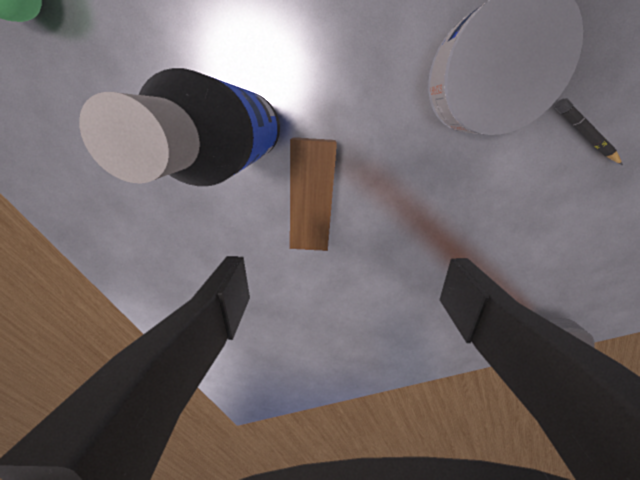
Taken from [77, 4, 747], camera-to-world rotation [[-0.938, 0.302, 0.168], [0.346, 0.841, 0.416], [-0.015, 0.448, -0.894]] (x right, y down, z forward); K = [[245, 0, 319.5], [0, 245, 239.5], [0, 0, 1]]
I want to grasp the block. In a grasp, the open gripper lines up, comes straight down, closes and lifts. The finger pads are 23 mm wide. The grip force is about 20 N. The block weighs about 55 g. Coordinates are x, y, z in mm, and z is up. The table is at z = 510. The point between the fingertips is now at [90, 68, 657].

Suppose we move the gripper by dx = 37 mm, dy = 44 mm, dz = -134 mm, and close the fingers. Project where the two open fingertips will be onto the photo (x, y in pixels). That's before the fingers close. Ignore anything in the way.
[271, 245] and [356, 246]

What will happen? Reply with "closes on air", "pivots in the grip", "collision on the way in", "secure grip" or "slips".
secure grip

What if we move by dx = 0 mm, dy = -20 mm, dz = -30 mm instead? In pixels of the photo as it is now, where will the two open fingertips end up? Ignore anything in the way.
[245, 215] and [414, 216]

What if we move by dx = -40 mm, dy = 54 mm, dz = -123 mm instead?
[346, 234] and [438, 235]
